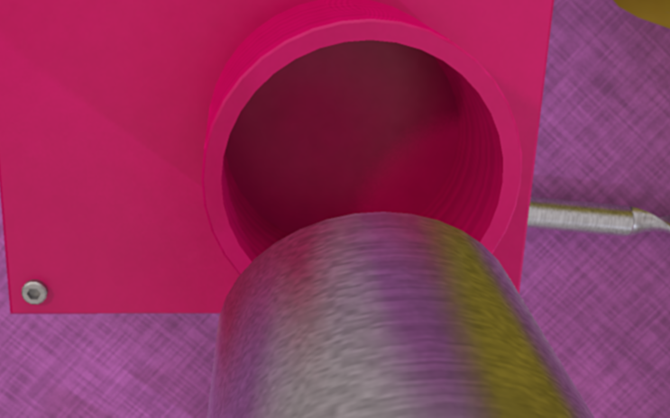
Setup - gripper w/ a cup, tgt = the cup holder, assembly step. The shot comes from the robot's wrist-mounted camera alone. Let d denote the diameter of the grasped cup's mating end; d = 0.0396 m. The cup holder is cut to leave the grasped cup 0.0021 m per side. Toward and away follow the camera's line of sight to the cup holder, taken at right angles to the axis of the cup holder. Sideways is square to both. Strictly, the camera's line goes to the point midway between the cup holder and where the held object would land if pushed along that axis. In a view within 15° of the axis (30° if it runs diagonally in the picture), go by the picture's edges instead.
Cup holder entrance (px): (362, 180)
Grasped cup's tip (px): (367, 336)
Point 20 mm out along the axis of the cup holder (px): (386, 230)
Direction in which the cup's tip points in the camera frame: [-0.04, -0.49, 0.87]
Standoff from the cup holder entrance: 23.5 mm
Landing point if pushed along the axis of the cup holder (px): (344, 260)
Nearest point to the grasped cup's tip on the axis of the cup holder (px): (390, 241)
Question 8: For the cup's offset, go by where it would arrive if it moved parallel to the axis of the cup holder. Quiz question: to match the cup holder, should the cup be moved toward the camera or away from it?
Toward it
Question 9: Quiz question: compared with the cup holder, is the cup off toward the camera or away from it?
Away from it
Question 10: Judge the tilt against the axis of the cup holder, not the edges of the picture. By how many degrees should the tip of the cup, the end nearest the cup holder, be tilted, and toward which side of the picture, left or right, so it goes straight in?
4° to the left
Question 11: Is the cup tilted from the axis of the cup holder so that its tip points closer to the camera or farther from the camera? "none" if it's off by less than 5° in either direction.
Closer
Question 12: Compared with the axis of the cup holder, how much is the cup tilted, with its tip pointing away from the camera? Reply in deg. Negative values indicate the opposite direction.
-12
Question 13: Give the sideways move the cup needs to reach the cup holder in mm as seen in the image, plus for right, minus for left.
+7.1 mm
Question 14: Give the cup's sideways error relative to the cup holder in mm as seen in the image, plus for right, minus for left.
-7.1 mm
